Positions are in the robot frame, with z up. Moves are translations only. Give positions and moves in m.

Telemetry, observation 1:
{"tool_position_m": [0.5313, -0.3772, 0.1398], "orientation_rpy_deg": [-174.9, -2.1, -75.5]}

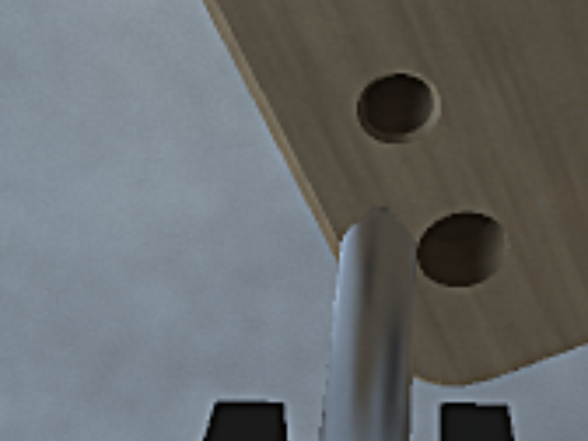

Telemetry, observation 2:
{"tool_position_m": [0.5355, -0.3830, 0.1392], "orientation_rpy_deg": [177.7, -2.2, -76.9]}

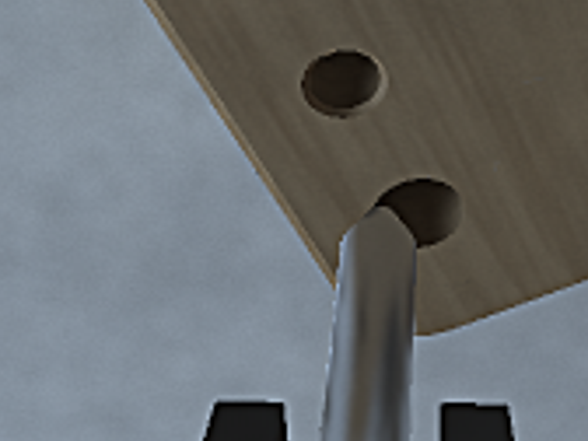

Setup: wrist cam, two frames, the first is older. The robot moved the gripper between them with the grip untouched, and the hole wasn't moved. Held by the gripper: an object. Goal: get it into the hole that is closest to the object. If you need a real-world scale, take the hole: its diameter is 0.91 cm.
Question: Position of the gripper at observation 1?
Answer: [0.5313, -0.3772, 0.1398]

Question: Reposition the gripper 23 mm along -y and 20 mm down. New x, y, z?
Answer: [0.5355, -0.4060, 0.1192]
